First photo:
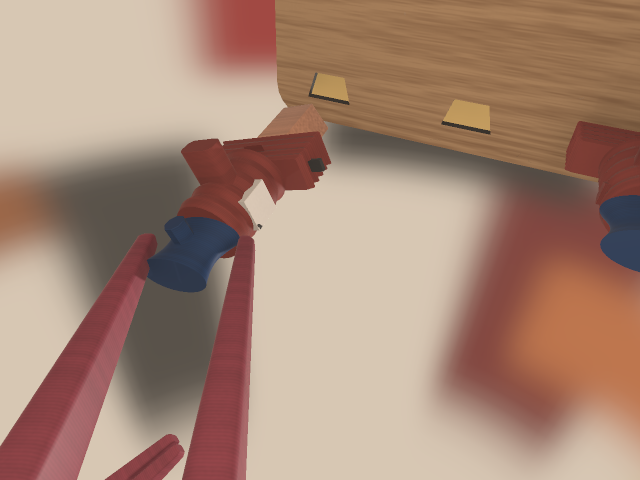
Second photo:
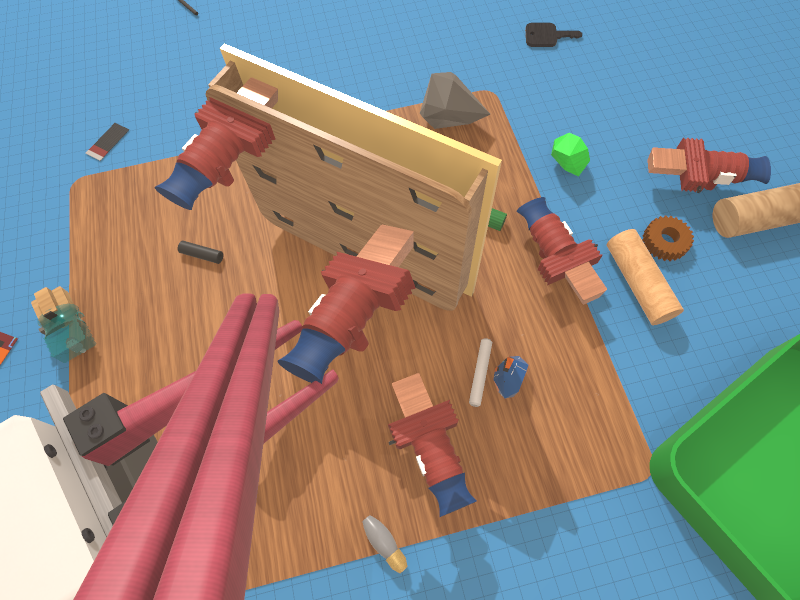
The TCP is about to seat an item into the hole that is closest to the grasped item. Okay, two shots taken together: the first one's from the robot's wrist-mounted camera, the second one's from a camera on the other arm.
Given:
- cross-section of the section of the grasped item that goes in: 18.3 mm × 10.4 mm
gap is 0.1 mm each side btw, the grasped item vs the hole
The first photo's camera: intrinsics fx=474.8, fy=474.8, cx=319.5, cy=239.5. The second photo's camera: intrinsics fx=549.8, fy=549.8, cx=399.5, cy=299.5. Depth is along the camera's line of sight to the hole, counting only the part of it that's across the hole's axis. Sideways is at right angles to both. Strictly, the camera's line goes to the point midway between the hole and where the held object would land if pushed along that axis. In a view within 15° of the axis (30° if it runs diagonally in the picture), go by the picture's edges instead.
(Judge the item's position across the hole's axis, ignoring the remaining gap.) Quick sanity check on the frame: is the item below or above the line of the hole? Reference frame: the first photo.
Below
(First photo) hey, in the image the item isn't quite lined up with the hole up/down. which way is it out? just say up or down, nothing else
down
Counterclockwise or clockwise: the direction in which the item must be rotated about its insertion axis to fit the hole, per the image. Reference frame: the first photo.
clockwise
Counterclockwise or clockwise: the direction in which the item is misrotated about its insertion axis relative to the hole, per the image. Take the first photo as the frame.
counterclockwise
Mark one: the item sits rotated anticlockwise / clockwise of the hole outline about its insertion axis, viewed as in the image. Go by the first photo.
anticlockwise
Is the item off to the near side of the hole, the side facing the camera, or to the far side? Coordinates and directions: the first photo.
far
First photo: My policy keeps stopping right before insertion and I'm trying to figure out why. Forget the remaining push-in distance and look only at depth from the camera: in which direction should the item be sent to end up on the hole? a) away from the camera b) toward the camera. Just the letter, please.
b
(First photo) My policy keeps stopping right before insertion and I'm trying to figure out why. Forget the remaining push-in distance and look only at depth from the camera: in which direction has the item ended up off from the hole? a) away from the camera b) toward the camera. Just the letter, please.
a
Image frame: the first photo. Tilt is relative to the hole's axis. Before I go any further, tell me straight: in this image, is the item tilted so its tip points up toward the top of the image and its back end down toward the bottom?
Yes
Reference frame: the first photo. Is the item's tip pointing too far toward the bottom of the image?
No
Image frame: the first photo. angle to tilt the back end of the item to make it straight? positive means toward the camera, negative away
+6°
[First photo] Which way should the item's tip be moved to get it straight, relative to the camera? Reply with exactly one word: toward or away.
away
